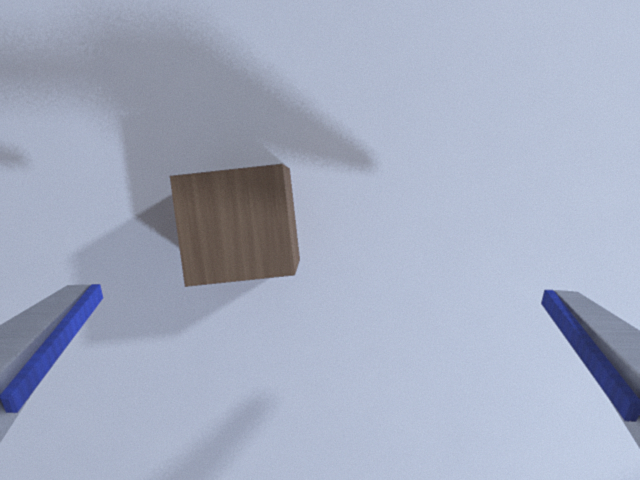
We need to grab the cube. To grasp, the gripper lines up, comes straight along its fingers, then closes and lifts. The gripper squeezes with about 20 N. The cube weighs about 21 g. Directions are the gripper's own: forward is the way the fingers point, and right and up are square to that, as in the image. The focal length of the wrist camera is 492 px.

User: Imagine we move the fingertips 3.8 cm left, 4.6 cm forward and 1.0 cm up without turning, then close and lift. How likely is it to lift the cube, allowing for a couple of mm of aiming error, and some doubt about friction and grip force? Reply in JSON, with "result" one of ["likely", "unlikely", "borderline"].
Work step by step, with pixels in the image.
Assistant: Open fingertips: [37, 187] and [372, 191]
Their height above the table: 1.8 cm
Way in: clear.
The fingers overlap it by 1.7 cm from their tips.
Width at the pads: 3.4 cm
Once gripped, the pads press on it about 10° from head-on.
Weight: about 21 g
Center of mass: [242, 222]
The pads can hold that.
Answer: {"result": "likely"}
